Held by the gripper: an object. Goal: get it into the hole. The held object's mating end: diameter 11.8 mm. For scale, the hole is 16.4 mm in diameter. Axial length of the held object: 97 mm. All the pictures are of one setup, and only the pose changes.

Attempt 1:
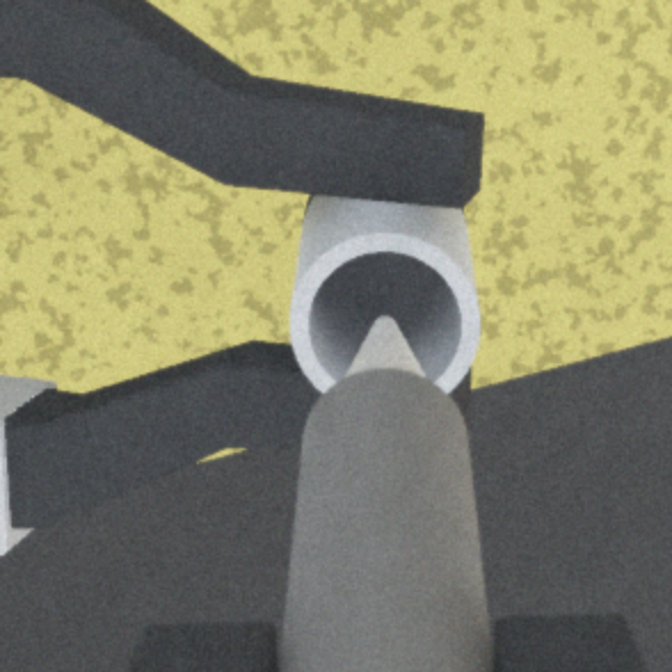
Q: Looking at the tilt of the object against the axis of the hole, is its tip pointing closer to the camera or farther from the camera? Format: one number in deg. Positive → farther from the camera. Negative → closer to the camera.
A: 0
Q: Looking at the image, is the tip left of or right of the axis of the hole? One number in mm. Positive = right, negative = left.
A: 0.0
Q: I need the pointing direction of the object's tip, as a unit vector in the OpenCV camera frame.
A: [-0.04, -0.46, 0.89]

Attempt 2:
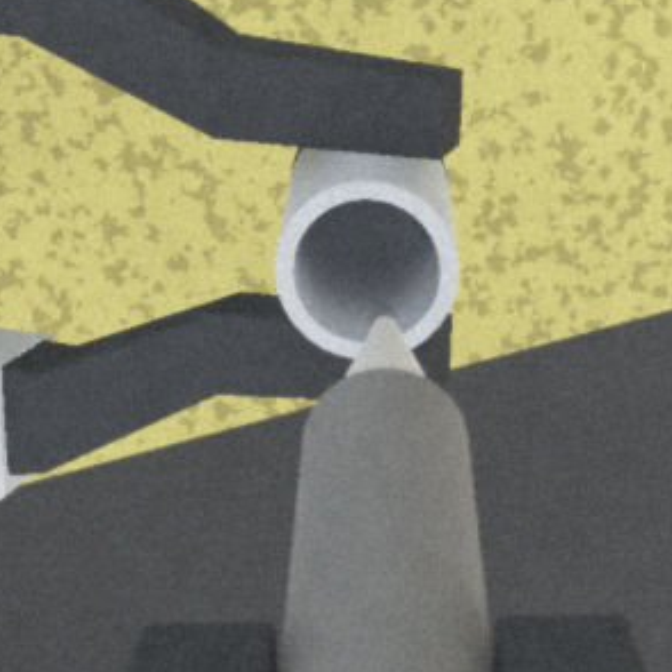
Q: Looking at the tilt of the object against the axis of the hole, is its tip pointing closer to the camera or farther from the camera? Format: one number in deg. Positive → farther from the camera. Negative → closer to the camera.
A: 0
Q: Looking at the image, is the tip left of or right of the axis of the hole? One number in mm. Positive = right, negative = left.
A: 2.0
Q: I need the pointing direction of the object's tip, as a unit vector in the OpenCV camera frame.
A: [-0.04, -0.46, 0.89]

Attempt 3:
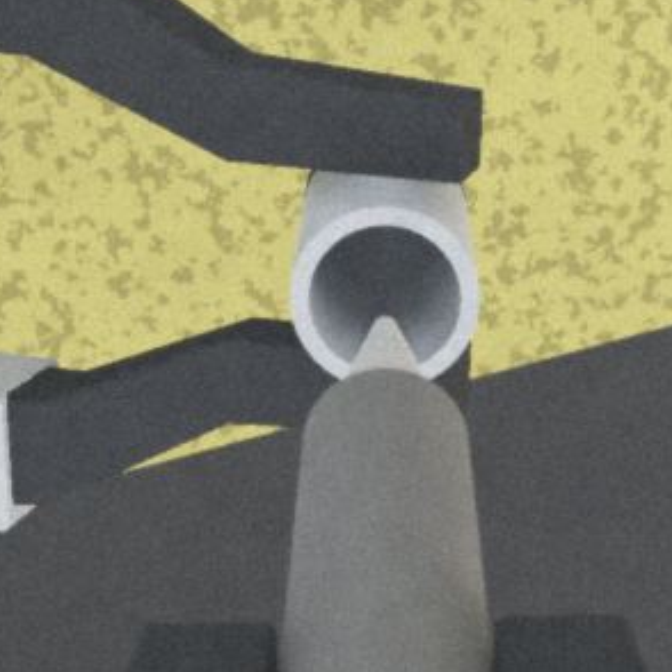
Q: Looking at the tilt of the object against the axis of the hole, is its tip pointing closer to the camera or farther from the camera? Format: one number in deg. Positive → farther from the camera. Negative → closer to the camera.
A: 0
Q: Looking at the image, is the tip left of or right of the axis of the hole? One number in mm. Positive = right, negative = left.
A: 0.0
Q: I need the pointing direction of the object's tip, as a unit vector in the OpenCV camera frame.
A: [-0.04, -0.46, 0.89]

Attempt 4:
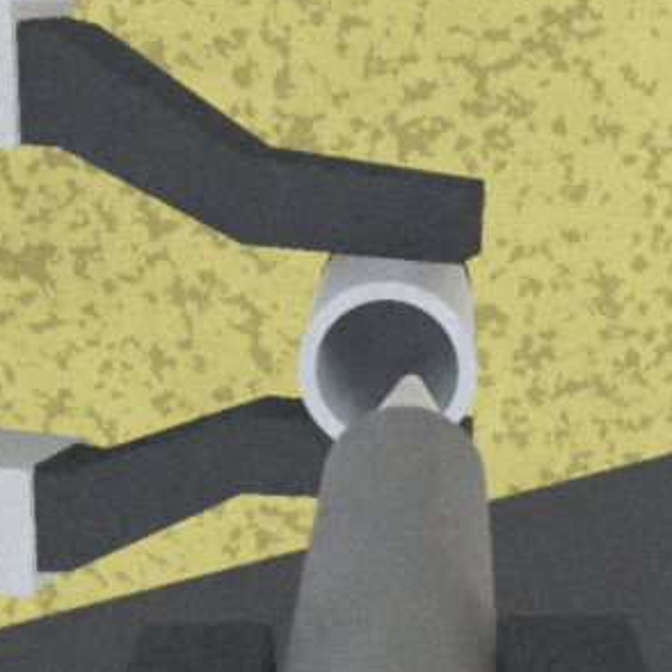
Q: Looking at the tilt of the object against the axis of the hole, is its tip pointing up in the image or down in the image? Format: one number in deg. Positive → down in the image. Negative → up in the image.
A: 0
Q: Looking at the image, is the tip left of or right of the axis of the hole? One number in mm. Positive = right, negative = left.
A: 3.1
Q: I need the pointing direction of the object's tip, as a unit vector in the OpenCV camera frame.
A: [-0.01, -0.38, 0.92]

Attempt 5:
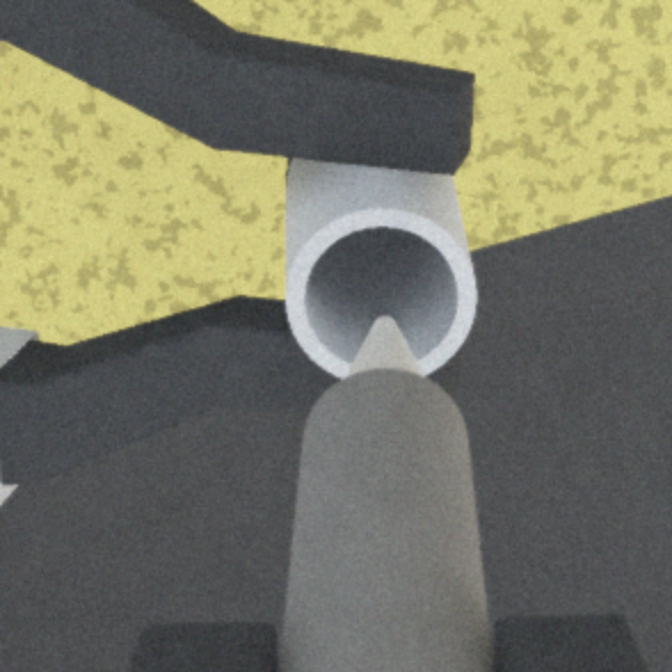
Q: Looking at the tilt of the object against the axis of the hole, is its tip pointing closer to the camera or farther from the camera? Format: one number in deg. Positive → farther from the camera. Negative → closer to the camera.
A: 6
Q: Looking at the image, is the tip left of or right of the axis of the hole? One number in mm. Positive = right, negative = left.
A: 0.1
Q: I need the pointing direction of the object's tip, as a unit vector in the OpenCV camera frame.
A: [-0.04, -0.46, 0.89]

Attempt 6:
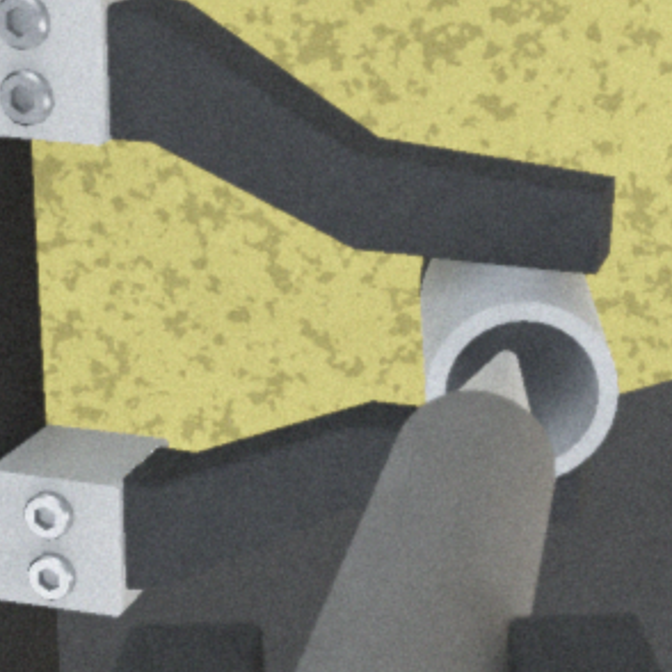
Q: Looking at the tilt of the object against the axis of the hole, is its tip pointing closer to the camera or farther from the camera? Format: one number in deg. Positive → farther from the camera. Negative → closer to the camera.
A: 4
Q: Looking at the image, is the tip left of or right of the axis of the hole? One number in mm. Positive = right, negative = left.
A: -1.0
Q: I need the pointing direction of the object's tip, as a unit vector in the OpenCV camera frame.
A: [0.11, -0.41, 0.90]
